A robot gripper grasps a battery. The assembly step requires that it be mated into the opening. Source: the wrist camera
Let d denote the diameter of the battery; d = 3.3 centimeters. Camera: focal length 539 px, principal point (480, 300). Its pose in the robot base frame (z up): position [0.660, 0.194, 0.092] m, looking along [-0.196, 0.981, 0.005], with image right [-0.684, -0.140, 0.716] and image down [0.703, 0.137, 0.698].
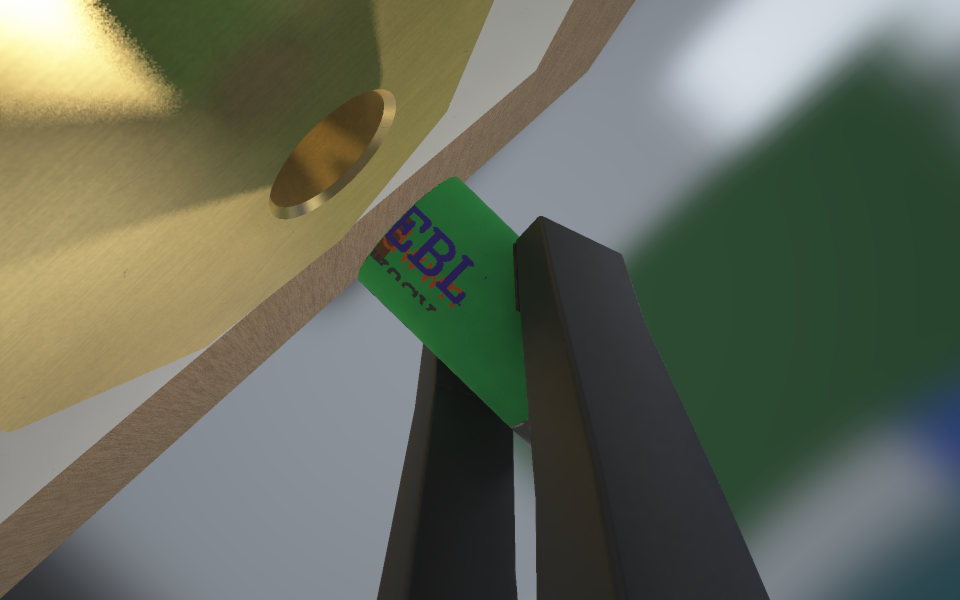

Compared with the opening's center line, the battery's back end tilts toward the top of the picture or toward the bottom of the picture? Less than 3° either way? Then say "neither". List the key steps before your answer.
Tip at (408, 228)
30 mm back along its center line: (501, 319)
If it were straight, that would be at (501, 319)
The difference has a component of 0.2 px toward the top of the picture
At about 4.31 px/mm, that's 0.2 / 4.31 = 0.0 mm
Its back end leans asin(0.0 / 30) = 0° that way
Final answer: neither

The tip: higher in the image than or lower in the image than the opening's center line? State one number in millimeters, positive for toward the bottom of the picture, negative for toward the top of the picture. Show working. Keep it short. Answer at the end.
Tip at (408, 228), opening at (336, 157)
Gap along the axis ≈ 23.4 mm
Pushed straight in, it lands at (335, 158)
Its miss has a component of 0.3 px toward the bottom of the picture
Scale that way ≈ 4.32 px/mm
Offset = 0.3 / 4.32 = 0.1 mm
Final answer: 0.1

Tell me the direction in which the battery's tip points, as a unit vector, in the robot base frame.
[0.00, 0.00, -1.00]

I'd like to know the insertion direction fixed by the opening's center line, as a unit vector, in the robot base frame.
[0.00, 0.00, -1.00]

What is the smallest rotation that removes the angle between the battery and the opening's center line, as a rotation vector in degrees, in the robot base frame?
[0, 0, 0]

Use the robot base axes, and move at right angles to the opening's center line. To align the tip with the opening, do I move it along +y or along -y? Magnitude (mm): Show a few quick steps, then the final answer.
Move toward the bottom of the picture ≈ -0.1 mm, along [0.98, 0.20, 0.00]
Move to the far side ≈ -0.1 mm, along [-0.20, 0.98, 0.00]
y: -0.1 × 0.2 + -0.1 × 0.98 = -0.1 mm
Final answer: 0.1 mm -y

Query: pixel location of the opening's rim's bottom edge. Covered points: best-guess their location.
(283, 211)

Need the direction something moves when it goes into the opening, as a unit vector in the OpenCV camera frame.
[-0.72, -0.70, 0.00]

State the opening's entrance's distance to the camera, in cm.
13.3 cm

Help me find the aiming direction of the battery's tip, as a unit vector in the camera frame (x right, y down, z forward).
[-0.72, -0.70, -0.01]
